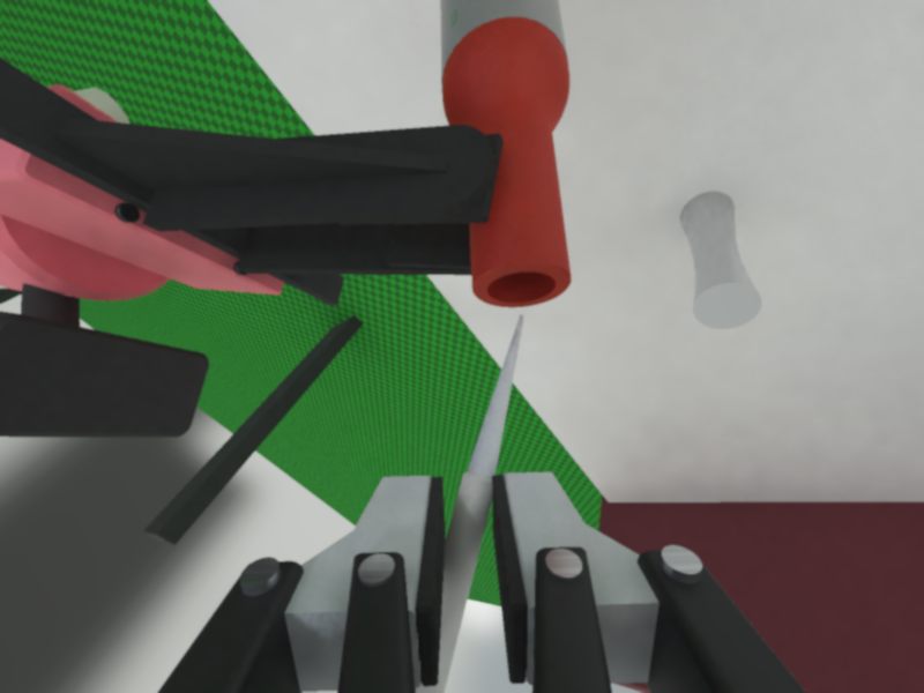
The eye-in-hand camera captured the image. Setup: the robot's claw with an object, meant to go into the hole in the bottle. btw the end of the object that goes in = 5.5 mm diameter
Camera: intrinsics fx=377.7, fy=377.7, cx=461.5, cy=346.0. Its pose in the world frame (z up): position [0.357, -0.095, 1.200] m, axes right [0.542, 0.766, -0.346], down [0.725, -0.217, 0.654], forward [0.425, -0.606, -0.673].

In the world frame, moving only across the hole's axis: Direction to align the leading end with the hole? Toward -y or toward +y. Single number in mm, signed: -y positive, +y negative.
-6.8
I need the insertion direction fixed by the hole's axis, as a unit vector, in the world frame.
[-0.57, 0.00, -0.82]
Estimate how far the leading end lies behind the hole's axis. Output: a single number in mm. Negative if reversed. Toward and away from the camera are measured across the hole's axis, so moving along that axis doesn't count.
+13.3
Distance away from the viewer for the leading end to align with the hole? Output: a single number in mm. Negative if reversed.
-13.3
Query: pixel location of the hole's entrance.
[521, 288]
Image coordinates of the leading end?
[522, 315]
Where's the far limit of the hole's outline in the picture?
[522, 302]
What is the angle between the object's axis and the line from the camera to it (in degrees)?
66 deg
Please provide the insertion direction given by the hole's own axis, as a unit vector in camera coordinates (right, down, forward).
[-0.03, -0.95, 0.31]
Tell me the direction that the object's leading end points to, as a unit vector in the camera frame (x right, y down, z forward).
[0.28, -0.91, 0.29]
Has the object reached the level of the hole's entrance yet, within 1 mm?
yes
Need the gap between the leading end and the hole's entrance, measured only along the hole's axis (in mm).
0.3 mm
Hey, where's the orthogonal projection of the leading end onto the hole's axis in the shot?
[521, 290]
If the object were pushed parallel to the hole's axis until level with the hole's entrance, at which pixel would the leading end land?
[522, 314]
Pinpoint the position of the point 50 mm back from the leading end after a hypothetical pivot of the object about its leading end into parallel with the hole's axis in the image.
[542, 564]
